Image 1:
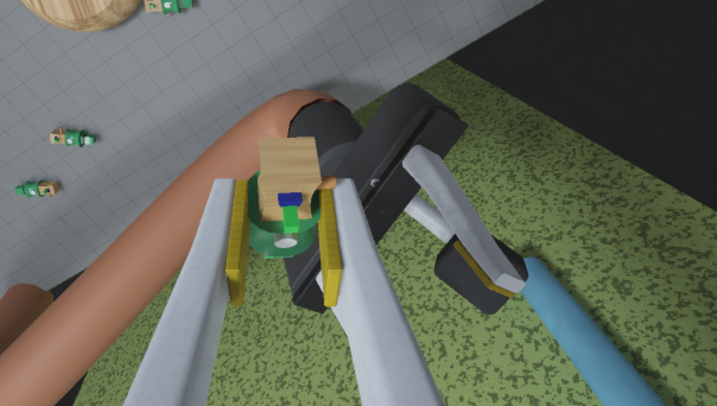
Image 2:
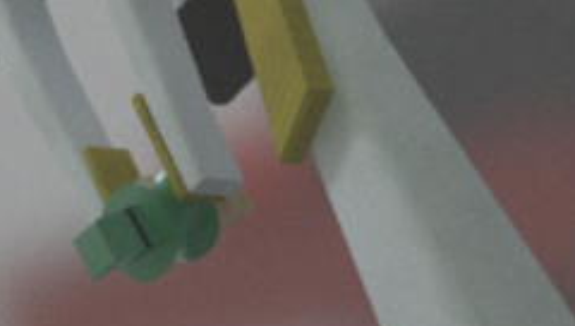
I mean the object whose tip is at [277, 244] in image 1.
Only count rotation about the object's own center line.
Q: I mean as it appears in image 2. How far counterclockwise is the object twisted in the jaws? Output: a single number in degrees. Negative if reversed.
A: -5
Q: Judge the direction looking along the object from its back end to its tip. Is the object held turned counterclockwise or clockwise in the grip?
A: Counterclockwise
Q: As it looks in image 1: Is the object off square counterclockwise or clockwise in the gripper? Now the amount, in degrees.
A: 5° counterclockwise
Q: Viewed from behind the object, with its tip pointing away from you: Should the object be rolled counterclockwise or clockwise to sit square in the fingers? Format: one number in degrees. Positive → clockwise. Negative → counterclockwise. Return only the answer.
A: 5
